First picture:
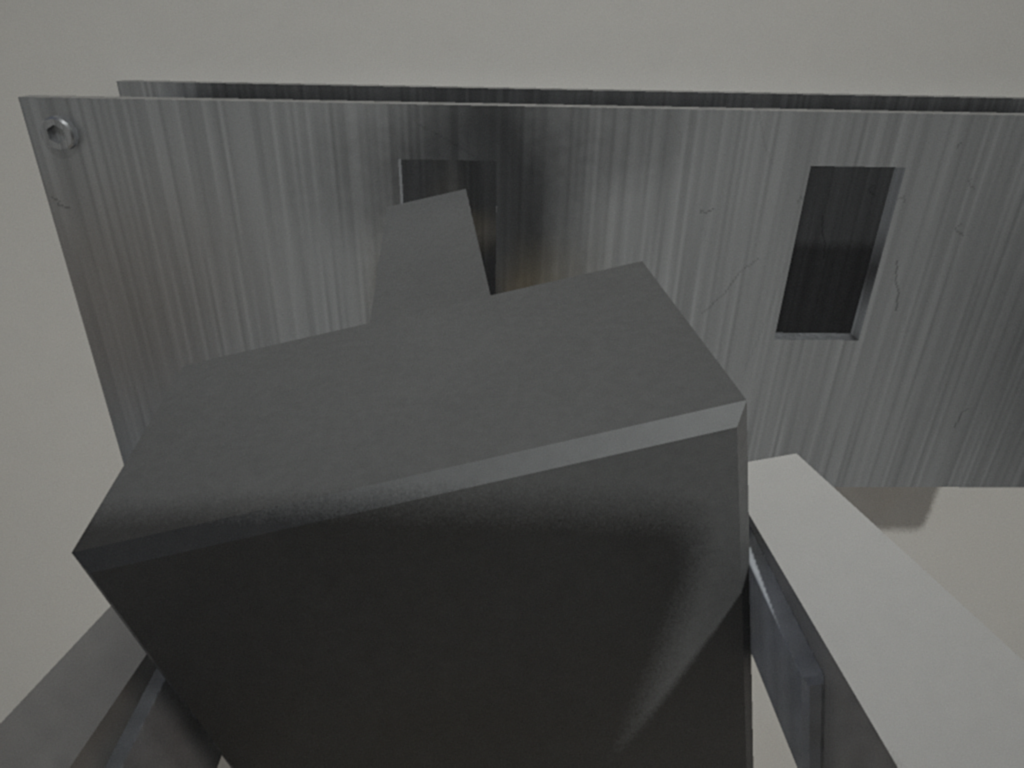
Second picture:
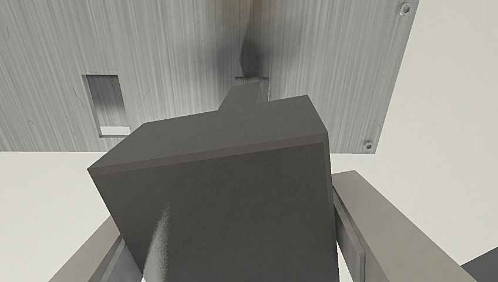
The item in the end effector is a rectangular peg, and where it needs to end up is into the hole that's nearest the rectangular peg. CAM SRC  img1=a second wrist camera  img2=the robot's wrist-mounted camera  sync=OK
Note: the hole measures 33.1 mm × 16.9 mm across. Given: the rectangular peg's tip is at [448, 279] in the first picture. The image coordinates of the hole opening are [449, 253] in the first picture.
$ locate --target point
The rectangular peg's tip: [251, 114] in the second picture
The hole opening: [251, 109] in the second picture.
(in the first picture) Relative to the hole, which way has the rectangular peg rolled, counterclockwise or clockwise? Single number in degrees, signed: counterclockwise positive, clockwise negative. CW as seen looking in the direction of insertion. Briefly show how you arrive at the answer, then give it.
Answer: Across its tip, its midline runs from [415, 286] to [480, 271]
Matched to the hole, that would run from [414, 279] to [481, 278]
So it's rolled about 12° counterclockwise
Final answer: +12
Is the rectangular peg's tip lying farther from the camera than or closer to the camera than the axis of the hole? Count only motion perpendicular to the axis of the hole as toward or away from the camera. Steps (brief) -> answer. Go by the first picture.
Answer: The first picture: tip at [448, 279], hole at [449, 253]
The second picture: tip at [251, 114], hole at [251, 109]
Let g be the gap along the axis, d the offset away from the first picture's camera, and s the offset to the right in the first picture
s ≈ 0.5 mm
In the first picture it looks 4.3 mm out along the axis: 0.3 g + 0.95 d - 0.01 s = 4.3
In the second picture it looks 2.1 mm out along the axis: 0.36 g - 0.89 d - 0.28 s = 2.1
Solving: g = 9.8 mm, d = 1.4 mm
Final answer: Farther
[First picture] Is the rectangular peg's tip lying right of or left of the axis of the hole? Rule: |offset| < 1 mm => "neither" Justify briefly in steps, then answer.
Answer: Tip at [448, 279], hole at [449, 253]
Gap along the axis ≈ 9.9 mm
Pushed straight in, it lands at [451, 261]
Its miss has a component of 3.0 px right
Scale that way ≈ 5.49 px/mm
Offset = 3.0 / 5.49 = 0.5 mm
Final answer: neither
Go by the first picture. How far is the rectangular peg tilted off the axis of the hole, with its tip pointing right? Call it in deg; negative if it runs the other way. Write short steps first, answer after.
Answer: Tip at [448, 279]
50 mm back along its center line: [462, 452]
If it were straight, that would be at [420, 432]
The difference has a component of 46.0 px right
At about 9.22 px/mm, that's 46.0 / 9.22 = 5.0 mm
Its rear end leans asin(5.0 / 50) = 6° that way, so its tip points left
Final answer: -6
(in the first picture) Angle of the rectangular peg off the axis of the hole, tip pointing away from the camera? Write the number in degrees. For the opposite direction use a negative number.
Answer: -2
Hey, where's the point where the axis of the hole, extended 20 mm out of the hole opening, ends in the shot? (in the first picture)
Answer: [442, 291]
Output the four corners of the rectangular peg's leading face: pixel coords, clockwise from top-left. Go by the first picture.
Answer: [393, 209], [461, 193], [496, 341], [435, 355]
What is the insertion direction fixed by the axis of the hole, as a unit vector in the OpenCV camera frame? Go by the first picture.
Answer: [-0.02, -0.46, 0.89]
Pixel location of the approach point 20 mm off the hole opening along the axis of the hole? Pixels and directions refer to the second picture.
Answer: [252, 126]
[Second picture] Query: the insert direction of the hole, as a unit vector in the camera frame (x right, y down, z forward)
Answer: [-0.02, -0.47, 0.88]
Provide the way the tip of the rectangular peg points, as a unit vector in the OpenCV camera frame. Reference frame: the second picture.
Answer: [0.07, -0.42, 0.90]
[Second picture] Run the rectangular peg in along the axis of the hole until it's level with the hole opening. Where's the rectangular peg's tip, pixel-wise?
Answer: [251, 107]
